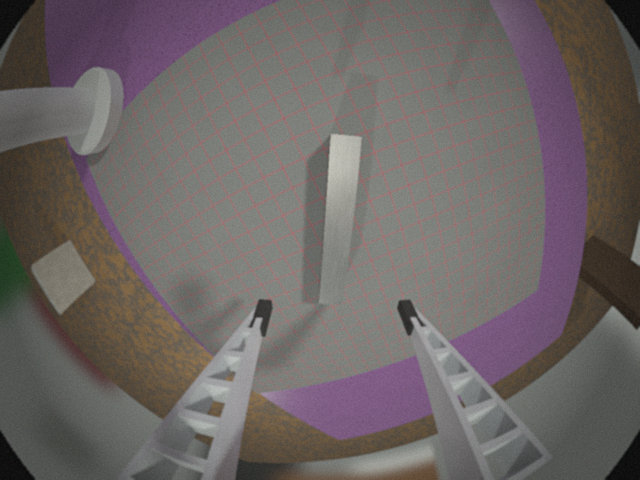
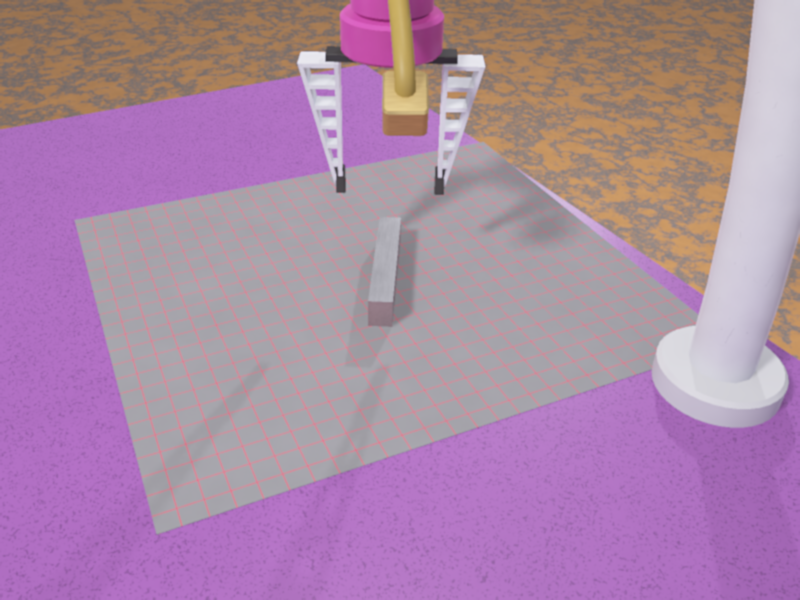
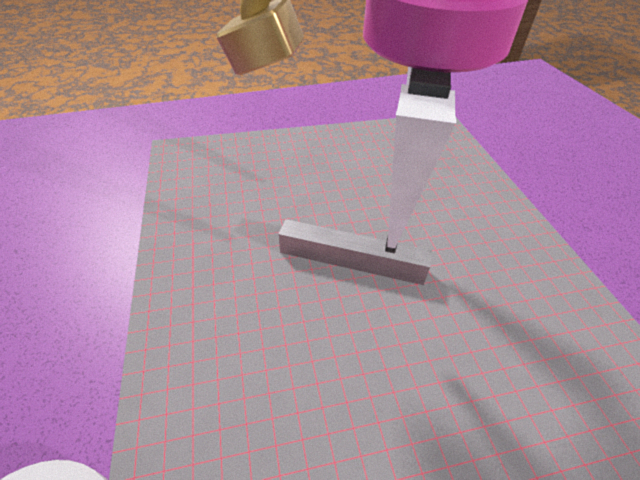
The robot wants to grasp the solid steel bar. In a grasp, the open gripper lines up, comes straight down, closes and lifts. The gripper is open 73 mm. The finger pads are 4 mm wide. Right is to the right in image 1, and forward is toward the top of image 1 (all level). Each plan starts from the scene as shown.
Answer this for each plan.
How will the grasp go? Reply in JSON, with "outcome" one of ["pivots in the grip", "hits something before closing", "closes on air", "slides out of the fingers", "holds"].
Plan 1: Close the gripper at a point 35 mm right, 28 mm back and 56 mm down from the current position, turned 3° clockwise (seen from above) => {"outcome": "hits something before closing"}
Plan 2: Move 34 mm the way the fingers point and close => {"outcome": "closes on air"}
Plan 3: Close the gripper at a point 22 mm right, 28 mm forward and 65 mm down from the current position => {"outcome": "holds"}
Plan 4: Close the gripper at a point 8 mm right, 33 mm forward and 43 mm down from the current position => {"outcome": "closes on air"}
